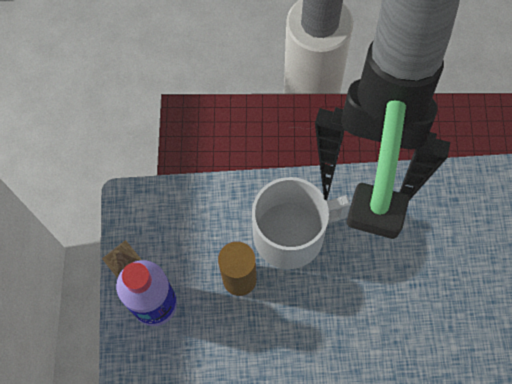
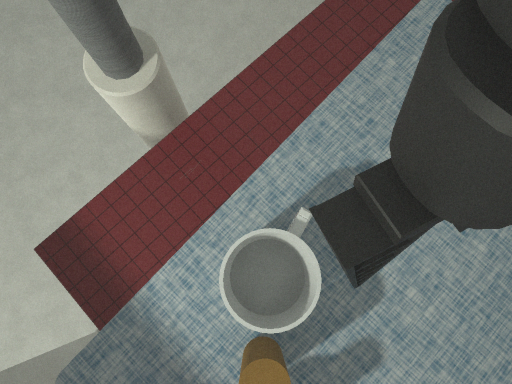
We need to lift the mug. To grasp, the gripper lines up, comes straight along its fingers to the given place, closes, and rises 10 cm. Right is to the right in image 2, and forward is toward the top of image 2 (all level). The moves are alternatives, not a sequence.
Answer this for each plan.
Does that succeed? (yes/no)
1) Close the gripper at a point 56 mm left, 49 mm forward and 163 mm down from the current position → no
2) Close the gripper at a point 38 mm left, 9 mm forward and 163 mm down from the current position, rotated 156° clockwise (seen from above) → yes
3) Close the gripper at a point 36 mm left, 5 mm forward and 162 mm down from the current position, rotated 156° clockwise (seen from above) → yes
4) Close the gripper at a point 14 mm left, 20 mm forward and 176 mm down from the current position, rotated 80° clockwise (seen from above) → no
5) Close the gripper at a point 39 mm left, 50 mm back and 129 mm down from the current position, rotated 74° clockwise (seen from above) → yes
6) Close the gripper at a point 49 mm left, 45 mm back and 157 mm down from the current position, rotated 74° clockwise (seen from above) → yes
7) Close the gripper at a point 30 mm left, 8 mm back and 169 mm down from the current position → yes
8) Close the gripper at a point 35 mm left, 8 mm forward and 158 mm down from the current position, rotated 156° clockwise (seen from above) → yes
